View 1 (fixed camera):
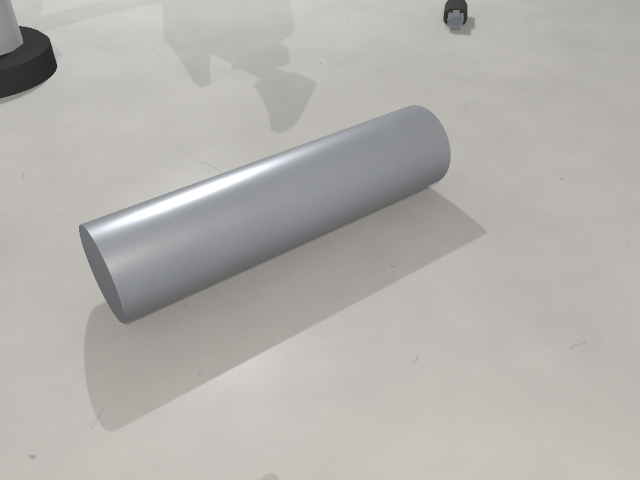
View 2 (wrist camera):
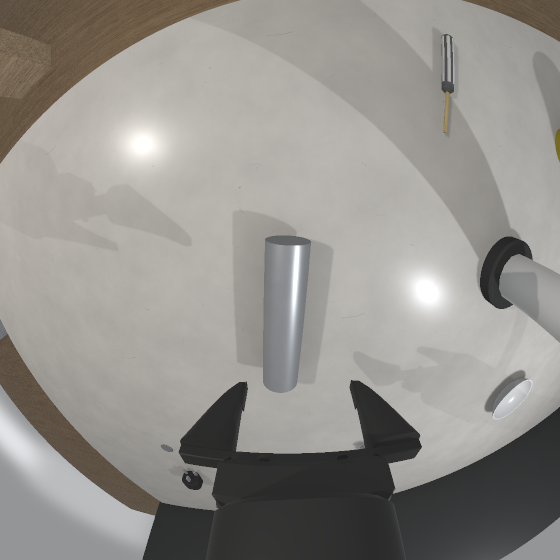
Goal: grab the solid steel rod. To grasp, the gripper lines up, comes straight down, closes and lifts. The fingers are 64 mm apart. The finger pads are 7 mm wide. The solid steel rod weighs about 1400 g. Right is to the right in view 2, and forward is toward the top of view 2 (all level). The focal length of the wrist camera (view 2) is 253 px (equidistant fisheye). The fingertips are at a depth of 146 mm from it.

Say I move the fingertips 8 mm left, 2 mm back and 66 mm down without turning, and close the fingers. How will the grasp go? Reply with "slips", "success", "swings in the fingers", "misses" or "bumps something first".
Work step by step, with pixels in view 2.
Open fingertips: (248, 330) and (324, 330)
Their height above the table: 47 mm
Way in: clear.
Between the pads: nothing. They close 9 mm short of it.
Answer: misses

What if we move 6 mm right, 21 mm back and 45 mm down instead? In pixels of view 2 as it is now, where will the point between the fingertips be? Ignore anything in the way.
(303, 364)

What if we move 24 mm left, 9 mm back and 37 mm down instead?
(264, 359)
